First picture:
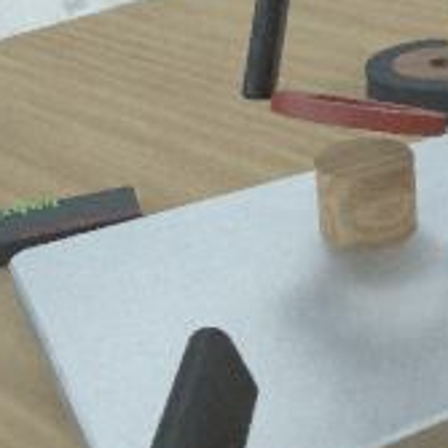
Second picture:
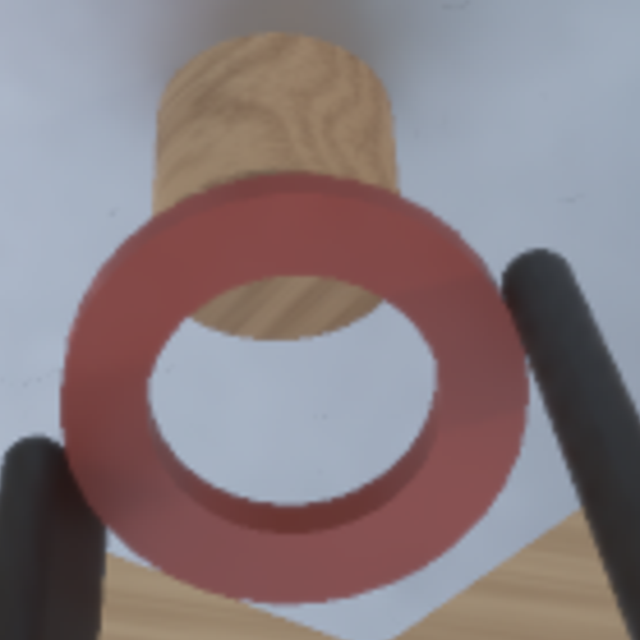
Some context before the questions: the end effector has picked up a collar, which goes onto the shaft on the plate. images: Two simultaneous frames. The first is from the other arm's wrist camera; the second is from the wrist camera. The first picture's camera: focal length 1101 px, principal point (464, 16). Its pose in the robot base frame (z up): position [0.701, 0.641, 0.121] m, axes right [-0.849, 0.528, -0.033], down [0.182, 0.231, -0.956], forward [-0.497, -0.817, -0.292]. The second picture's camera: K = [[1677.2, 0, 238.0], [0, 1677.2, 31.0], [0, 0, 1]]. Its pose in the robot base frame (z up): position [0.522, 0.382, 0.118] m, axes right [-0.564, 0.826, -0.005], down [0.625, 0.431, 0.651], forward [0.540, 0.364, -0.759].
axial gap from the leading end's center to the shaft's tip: 9.7 mm
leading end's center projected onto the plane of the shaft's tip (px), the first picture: (360, 165)
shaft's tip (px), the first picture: (364, 157)
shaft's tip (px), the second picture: (276, 259)
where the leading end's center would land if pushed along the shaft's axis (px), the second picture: (289, 288)
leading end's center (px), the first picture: (358, 122)

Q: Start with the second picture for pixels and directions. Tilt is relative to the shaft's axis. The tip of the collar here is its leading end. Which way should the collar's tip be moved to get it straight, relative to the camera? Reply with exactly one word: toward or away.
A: toward

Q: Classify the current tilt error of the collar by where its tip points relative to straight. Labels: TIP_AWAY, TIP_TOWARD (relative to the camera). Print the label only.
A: TIP_AWAY
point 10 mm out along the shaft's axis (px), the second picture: (278, 354)
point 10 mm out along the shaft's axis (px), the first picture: (361, 114)

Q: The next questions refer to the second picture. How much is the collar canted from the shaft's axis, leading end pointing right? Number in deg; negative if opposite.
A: -2

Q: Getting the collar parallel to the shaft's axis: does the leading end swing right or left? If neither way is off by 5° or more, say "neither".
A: neither

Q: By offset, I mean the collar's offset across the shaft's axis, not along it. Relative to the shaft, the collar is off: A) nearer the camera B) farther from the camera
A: B

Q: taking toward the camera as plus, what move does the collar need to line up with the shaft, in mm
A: +3.8 mm
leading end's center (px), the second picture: (292, 381)

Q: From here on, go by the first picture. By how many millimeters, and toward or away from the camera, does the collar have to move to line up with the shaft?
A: 3.8 mm away from the camera.

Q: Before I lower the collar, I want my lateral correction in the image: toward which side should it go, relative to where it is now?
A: The right.
